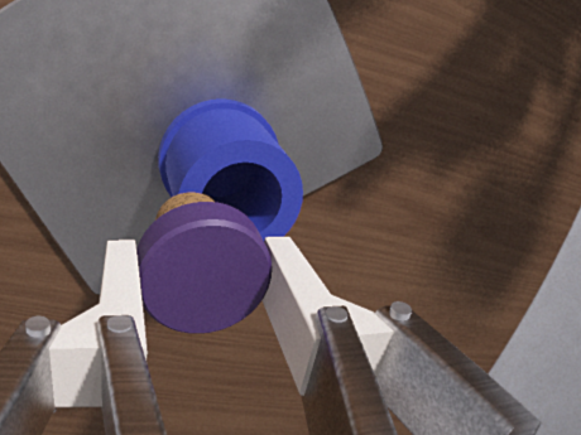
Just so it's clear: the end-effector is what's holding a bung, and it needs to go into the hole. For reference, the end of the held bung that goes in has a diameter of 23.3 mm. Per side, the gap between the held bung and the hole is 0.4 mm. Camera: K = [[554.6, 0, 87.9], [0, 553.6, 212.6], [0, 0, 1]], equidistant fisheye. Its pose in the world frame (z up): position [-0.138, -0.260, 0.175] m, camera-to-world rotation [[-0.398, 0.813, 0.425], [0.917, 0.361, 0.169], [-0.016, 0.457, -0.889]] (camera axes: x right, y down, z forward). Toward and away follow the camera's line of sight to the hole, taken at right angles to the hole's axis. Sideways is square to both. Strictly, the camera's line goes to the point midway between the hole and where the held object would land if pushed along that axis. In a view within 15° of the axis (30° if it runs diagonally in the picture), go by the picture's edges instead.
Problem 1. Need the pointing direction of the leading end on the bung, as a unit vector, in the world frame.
[0.00, 0.00, -1.00]
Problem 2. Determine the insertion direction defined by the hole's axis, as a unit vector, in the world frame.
[0.00, 0.00, -1.00]
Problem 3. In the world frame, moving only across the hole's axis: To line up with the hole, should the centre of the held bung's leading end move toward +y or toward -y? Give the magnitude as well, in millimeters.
11.5 mm +y
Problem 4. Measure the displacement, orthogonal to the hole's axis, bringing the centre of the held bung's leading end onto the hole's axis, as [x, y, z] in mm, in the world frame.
[-11.3, 11.5, 0.0]
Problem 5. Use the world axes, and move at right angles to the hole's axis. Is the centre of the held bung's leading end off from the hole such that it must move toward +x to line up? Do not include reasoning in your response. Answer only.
no
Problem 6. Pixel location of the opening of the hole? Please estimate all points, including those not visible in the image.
(241, 201)
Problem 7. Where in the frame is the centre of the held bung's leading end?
(188, 223)
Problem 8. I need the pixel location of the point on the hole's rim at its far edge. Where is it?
(254, 235)
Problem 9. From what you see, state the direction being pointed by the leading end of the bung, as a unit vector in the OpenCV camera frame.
[0.02, -0.46, 0.89]
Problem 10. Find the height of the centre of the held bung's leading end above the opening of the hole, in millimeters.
2.1
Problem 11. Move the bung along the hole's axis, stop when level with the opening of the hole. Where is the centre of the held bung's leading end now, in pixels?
(187, 219)
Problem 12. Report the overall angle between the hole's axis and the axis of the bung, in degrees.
0
